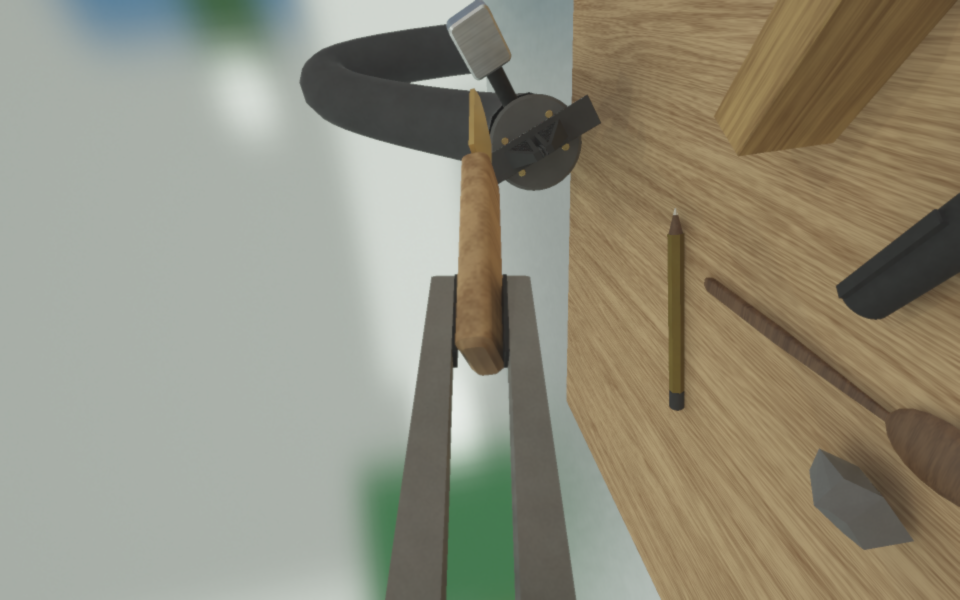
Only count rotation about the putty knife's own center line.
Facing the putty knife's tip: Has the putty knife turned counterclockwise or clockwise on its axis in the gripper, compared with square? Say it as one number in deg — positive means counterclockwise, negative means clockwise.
-15
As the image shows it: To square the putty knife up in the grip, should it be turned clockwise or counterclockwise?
clockwise
